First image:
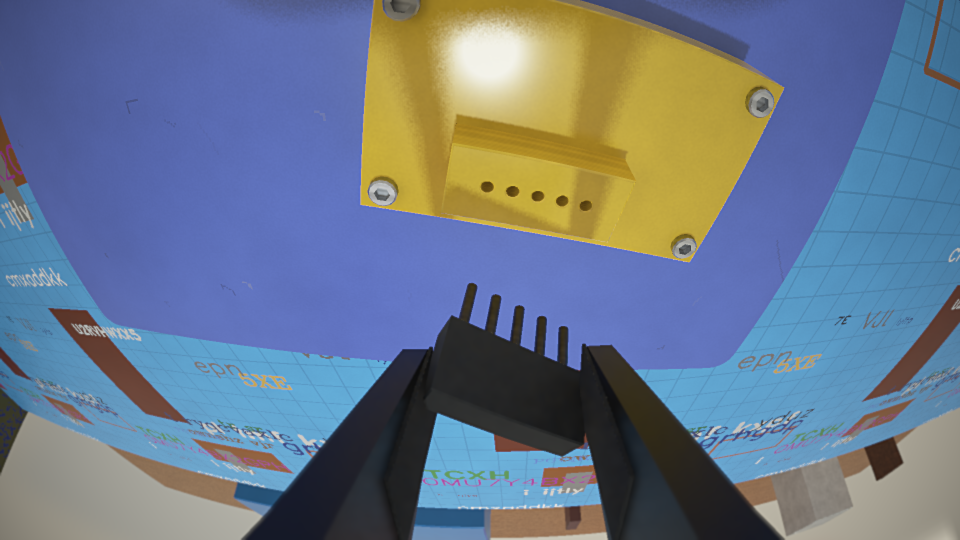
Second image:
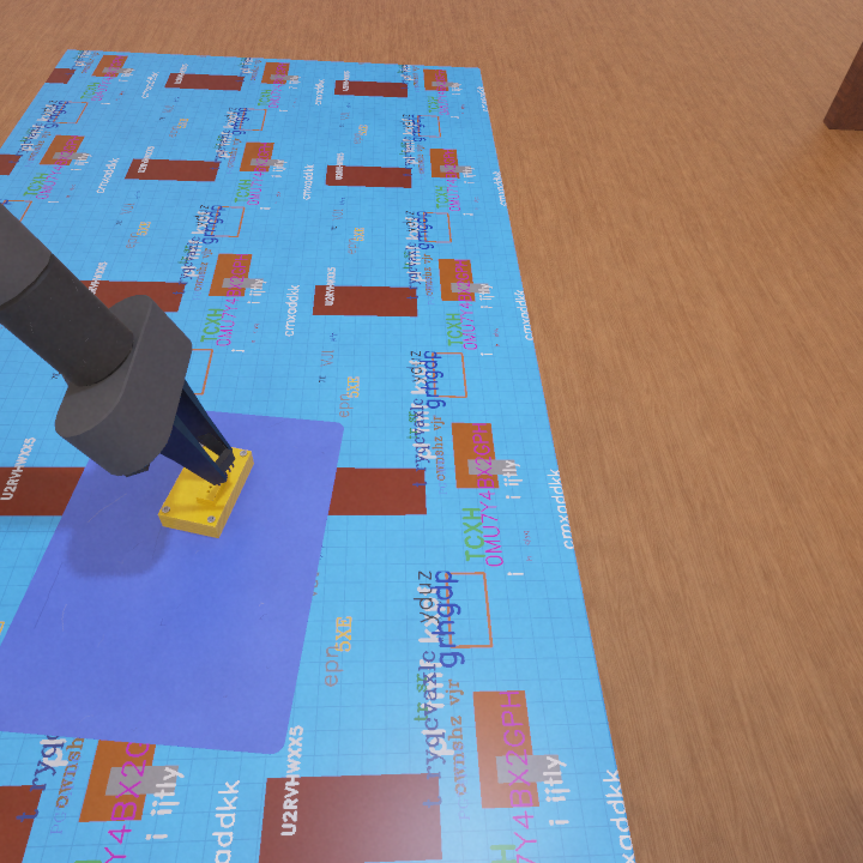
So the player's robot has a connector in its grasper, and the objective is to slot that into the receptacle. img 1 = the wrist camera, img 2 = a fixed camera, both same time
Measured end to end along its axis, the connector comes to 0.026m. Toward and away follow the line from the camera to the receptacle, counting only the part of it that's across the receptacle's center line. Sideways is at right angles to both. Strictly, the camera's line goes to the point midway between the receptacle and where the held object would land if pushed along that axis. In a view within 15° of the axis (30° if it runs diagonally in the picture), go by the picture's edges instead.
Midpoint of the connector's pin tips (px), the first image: (519, 308)
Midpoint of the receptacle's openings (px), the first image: (537, 197)
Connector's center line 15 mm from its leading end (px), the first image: (511, 371)
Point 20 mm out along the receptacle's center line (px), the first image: (547, 265)
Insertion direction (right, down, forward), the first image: [0.01, -0.68, 0.74]
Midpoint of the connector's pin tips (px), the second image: (226, 475)
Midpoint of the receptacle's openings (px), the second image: (212, 482)
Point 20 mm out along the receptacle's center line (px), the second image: (208, 468)
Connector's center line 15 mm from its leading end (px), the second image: (222, 467)
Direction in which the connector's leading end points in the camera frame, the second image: [-0.02, 0.54, 0.84]
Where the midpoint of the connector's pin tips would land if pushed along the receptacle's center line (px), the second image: (229, 486)
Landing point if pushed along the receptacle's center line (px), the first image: (516, 255)

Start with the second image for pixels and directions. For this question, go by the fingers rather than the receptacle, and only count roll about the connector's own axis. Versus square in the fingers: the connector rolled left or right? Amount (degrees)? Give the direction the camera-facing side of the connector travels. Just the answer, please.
Left, 29°

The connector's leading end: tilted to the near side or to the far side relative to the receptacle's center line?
Far side

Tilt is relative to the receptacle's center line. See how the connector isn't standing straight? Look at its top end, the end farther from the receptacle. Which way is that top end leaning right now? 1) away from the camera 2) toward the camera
2

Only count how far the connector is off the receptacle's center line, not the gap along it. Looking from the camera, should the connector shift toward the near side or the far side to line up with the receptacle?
Far side

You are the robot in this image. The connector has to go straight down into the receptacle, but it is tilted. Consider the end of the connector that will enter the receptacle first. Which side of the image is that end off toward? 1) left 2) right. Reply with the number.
2

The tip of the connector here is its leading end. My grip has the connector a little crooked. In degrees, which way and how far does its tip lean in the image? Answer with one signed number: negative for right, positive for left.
-5°

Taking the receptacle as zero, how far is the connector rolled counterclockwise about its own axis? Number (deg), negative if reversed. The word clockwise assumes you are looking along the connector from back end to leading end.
-15

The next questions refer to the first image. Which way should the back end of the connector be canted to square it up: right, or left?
It should be canted right.

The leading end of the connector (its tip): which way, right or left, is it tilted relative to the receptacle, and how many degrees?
Right, 7°
